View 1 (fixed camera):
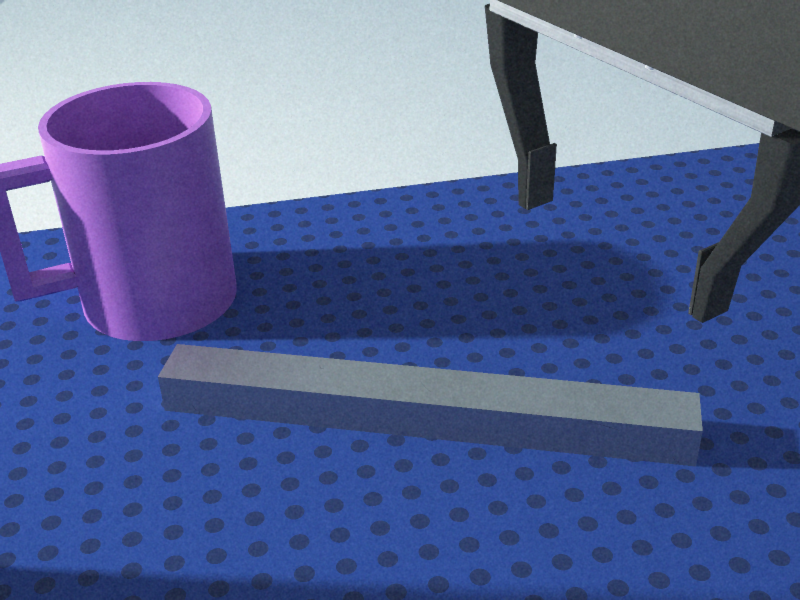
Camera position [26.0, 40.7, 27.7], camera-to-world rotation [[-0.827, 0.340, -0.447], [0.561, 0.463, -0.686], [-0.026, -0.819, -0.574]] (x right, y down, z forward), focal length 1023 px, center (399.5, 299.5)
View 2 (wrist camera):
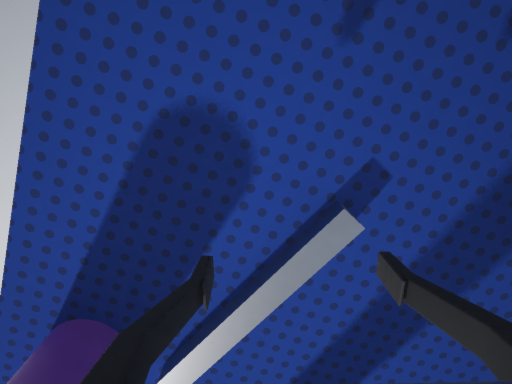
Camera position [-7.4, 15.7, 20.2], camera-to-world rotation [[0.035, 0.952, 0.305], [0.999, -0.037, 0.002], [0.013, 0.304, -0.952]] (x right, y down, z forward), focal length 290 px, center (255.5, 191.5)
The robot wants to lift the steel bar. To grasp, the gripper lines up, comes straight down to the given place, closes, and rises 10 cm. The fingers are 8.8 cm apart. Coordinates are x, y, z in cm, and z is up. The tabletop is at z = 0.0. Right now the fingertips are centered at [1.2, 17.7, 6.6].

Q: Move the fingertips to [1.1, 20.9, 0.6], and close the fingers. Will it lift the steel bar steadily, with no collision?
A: No.

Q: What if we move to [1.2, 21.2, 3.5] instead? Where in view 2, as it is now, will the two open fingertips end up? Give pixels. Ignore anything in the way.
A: [274, 237] and [411, 235]

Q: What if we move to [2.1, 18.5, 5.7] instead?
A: [230, 271] and [382, 268]
